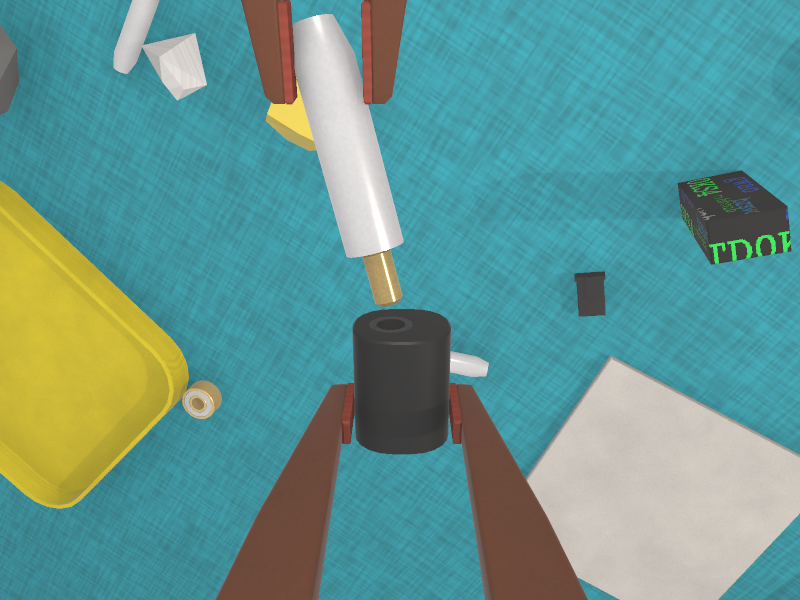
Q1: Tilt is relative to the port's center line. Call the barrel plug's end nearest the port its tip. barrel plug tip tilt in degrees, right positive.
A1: 14
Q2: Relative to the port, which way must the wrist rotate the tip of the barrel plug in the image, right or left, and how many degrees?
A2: Left, 14 degrees
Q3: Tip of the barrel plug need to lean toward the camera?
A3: No
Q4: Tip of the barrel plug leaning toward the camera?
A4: Yes
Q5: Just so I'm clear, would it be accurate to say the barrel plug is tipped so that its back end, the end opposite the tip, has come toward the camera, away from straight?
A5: No
